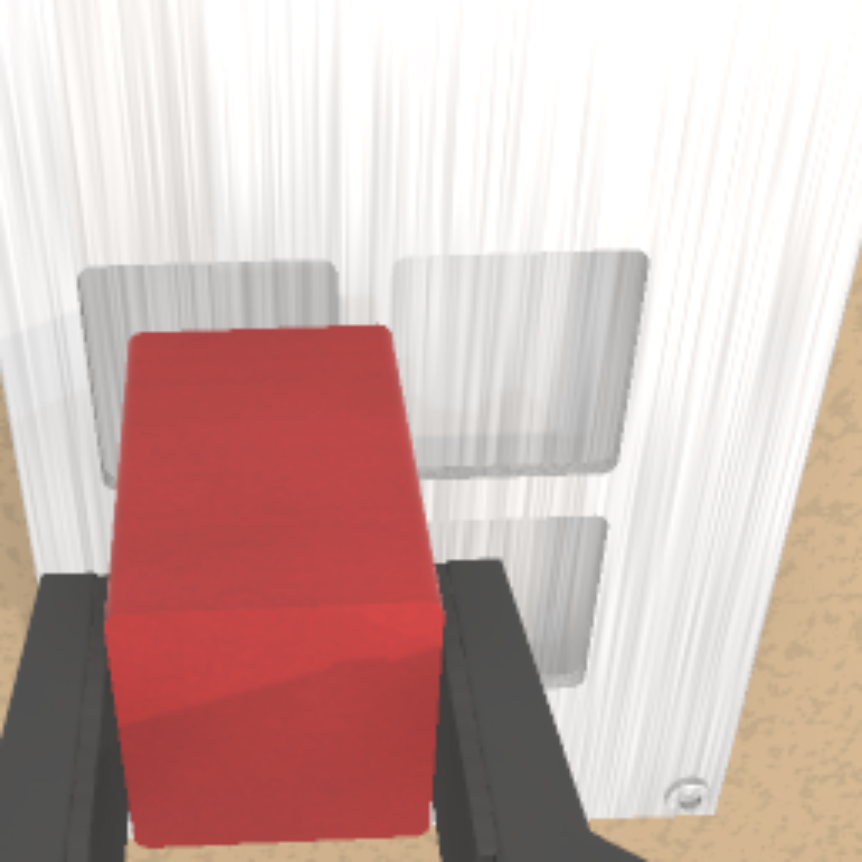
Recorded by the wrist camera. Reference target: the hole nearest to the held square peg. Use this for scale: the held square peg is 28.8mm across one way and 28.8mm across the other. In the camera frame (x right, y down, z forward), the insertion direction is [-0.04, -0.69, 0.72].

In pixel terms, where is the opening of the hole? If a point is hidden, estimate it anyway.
(213, 381)
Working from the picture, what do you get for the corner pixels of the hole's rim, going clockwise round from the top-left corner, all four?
(75, 266), (336, 258), (336, 483), (104, 491)
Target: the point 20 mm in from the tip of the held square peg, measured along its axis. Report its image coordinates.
(269, 546)
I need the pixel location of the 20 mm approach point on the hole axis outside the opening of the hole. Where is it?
(213, 471)
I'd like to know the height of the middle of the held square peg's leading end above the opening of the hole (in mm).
11.6
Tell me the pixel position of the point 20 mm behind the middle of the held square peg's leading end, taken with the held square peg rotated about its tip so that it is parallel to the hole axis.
(268, 545)
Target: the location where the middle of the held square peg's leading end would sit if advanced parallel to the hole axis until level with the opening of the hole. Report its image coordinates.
(262, 394)
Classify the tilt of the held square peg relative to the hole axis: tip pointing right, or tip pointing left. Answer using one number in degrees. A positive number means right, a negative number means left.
0
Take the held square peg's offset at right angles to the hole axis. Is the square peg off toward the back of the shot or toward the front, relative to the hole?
Toward the back
